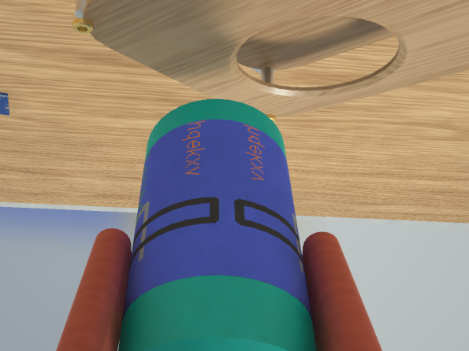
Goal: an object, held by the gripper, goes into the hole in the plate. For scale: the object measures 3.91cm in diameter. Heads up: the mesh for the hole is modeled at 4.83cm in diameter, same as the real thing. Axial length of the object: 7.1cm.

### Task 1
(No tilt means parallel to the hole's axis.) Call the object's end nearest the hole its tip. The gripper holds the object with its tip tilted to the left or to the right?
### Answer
The tip is tilted to the left.
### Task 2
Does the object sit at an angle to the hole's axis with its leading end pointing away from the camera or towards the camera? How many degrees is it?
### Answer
Away, 30°
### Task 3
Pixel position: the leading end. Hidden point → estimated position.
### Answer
(215, 149)
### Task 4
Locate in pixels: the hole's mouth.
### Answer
(315, 62)
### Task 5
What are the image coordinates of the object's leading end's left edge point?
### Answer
(155, 152)
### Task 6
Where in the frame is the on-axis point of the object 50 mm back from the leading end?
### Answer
(216, 304)
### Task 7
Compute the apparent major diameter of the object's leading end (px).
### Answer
122 px
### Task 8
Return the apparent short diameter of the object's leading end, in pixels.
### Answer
91 px
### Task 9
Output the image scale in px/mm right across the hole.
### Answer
3.4
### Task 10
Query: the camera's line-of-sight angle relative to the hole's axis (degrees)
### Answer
63°
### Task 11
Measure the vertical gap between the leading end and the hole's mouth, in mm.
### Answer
28 mm
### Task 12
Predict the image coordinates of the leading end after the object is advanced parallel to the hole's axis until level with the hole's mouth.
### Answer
(216, 62)
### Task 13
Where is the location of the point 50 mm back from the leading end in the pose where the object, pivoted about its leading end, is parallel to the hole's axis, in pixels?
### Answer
(213, 336)
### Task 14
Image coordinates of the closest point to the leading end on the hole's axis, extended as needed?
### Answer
(321, 149)
